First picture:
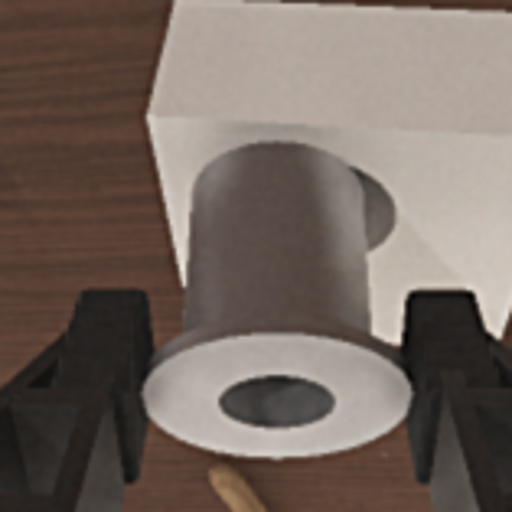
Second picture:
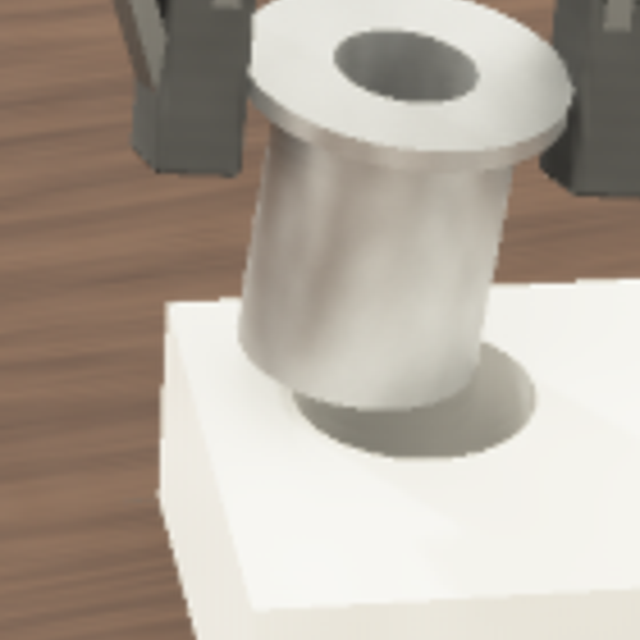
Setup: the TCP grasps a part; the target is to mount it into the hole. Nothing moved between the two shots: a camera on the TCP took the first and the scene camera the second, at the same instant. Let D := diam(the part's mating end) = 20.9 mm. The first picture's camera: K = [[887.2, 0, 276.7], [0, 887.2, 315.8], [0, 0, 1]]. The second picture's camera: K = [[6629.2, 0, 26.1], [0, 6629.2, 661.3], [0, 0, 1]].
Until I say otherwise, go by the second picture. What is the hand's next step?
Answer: Tilt the part's back end 5.6° left, pivoting on its leading end. Move the part 5.2 mm right and 3.7 mm toward the camera. Then slide it straight in.
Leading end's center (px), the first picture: [277, 201]
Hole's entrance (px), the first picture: [313, 214]
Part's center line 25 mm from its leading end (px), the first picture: [277, 383]
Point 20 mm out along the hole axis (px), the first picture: [299, 351]
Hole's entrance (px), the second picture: [414, 391]
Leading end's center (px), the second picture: [356, 344]
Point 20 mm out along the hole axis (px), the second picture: [428, 191]
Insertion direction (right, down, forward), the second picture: [-0.02, 0.81, 0.58]
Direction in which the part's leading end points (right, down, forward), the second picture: [-0.12, 0.82, 0.56]
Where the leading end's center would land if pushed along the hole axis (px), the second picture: [355, 364]
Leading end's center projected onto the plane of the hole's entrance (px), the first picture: [278, 188]

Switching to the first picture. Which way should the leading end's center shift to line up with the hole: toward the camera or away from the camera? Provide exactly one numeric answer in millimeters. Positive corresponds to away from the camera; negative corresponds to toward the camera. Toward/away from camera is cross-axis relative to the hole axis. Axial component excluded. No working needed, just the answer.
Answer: +4.3

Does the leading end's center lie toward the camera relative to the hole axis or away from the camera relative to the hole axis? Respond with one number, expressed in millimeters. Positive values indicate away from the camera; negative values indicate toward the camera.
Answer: -4.3

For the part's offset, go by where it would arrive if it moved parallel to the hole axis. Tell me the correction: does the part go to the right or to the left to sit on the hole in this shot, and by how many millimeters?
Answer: To the right, 4.7 millimeters
